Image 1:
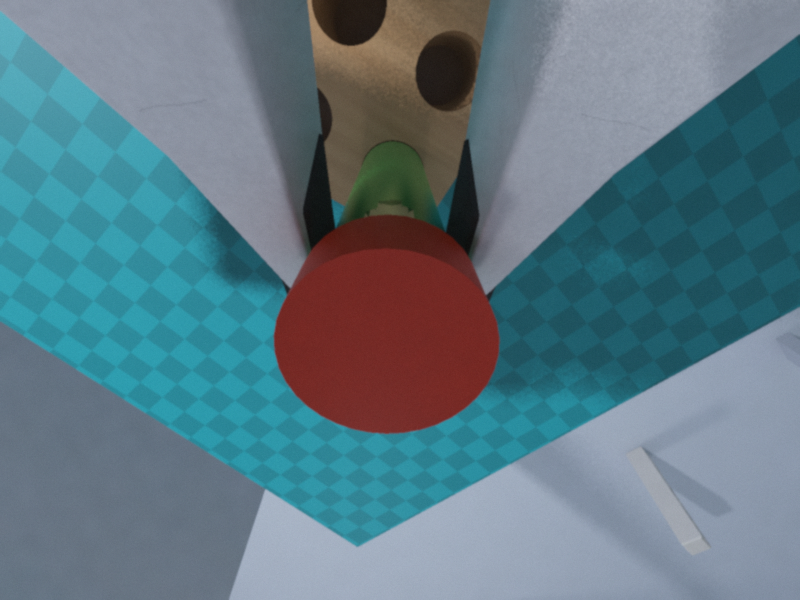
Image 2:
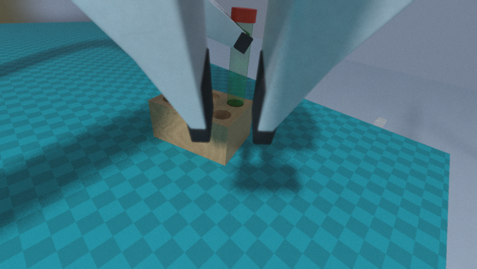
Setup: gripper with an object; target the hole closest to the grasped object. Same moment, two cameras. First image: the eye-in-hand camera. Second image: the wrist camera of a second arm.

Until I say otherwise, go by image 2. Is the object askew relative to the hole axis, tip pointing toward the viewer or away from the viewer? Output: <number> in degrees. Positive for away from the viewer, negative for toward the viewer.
0
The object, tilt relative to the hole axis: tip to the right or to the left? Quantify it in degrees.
0°
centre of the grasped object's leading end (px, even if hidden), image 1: (392, 173)
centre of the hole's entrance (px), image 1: (392, 173)
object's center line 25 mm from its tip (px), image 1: (392, 188)
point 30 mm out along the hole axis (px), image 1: (391, 191)
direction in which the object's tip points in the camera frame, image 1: [0.01, -0.47, 0.88]
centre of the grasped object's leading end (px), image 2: (235, 102)
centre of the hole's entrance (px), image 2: (235, 102)
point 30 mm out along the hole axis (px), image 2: (237, 83)
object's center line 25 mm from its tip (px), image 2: (236, 86)
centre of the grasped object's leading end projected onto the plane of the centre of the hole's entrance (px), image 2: (235, 102)
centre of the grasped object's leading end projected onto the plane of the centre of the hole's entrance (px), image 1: (392, 173)
